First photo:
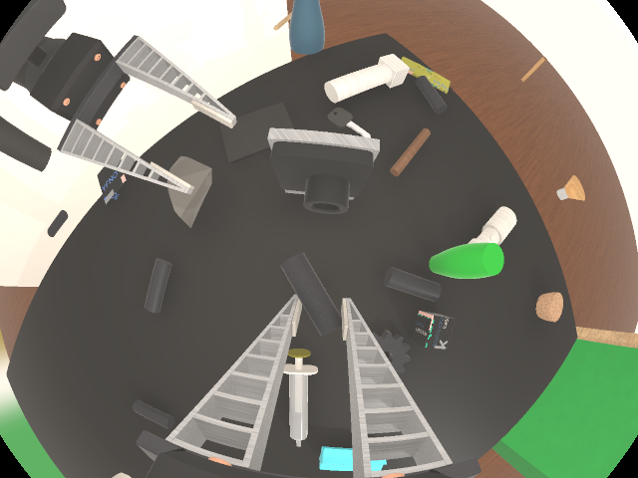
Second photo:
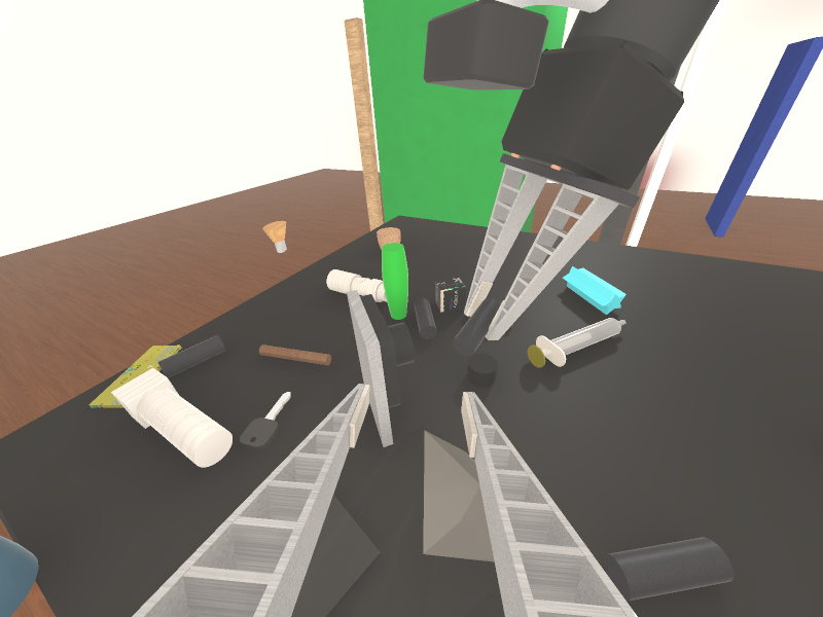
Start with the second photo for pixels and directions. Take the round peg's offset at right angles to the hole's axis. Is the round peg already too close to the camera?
Yes

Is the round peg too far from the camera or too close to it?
Too close to the camera, by 11 mm.

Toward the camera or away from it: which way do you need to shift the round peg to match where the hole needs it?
Away

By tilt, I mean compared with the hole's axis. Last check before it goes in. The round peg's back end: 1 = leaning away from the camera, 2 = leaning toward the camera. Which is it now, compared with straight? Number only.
1

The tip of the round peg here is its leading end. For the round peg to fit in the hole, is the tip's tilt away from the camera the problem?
No

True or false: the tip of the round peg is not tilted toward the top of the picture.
True

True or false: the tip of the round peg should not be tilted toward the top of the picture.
False

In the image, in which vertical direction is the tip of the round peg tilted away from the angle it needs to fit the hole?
Down

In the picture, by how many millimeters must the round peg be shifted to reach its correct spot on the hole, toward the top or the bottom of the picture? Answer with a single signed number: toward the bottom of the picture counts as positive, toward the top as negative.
-13 mm

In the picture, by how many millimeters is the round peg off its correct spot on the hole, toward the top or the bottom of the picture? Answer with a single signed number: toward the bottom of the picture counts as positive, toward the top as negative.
+13 mm
